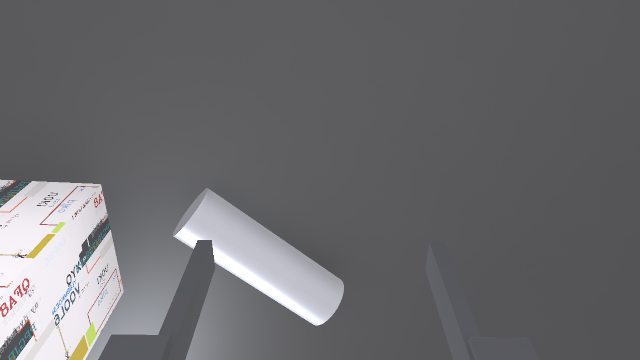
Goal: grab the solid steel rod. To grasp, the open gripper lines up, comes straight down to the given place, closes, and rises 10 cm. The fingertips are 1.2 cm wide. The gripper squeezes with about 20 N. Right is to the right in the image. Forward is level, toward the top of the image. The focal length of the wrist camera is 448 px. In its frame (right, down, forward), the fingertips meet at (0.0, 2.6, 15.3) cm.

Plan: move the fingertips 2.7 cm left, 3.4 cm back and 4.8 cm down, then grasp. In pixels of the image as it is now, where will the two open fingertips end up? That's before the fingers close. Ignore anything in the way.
(186, 247) and (340, 248)

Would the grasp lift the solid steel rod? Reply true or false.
true

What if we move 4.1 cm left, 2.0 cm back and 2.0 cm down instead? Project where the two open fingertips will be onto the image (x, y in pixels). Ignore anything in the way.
(128, 261) and (309, 262)

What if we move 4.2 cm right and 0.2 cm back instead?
(336, 259) and (548, 261)

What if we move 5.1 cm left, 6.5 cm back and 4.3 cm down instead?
(145, 305) and (292, 306)

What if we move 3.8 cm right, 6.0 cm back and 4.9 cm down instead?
(323, 289) and (468, 290)

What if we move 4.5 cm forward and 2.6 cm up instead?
(170, 173) and (469, 175)

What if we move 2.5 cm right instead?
(286, 253) and (499, 255)
